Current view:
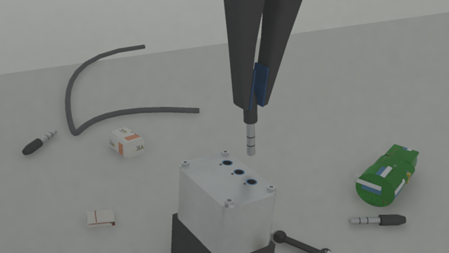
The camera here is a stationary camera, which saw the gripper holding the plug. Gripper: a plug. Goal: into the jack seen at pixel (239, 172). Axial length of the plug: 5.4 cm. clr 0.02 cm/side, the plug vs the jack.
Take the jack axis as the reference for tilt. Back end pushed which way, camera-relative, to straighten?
Away from the camera.

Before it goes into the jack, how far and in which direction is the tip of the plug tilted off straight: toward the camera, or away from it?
7° away from the camera

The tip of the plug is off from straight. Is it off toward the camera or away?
away

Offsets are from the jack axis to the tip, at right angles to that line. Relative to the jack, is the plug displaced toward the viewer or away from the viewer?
Away from the viewer

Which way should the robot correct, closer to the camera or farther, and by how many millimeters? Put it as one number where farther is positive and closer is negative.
-10.2 mm

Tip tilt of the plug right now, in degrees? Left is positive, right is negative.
-6°

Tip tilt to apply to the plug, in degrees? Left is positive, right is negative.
+6°

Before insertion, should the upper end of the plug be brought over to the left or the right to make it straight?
right

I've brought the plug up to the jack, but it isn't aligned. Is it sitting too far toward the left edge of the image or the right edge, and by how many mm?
The right edge, 7.6 mm
